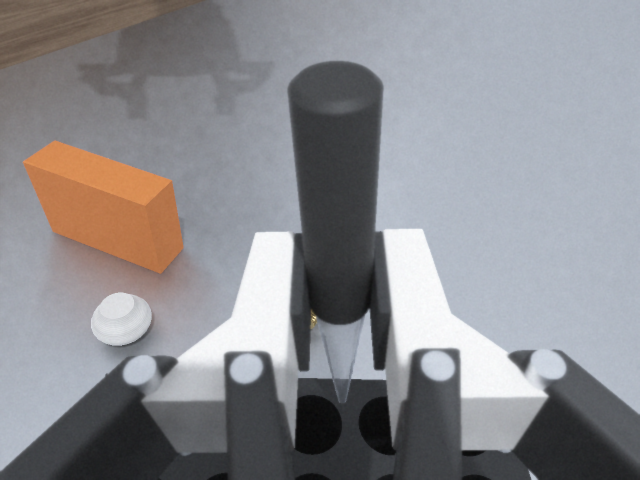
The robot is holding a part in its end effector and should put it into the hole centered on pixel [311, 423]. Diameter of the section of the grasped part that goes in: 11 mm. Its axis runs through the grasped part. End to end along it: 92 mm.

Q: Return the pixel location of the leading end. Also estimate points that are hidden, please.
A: (342, 399)
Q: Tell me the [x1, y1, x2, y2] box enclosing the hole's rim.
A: [281, 395, 342, 454]
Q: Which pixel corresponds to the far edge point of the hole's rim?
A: (317, 395)
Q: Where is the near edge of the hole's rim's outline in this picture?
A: (305, 453)
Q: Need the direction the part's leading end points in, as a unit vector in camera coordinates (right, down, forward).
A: [0.04, 0.69, 0.72]
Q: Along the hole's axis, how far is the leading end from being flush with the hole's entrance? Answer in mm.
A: 9 mm
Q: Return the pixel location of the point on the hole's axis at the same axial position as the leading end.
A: (314, 408)
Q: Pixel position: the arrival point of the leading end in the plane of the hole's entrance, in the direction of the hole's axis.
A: (338, 415)
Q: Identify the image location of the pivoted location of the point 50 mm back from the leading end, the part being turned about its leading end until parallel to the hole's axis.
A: (371, 277)
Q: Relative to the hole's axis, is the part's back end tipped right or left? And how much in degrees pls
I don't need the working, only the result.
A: left, 6.5°
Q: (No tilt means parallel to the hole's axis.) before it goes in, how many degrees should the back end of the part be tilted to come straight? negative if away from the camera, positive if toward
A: -3.1°
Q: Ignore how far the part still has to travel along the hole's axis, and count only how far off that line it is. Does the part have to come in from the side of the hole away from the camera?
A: Yes
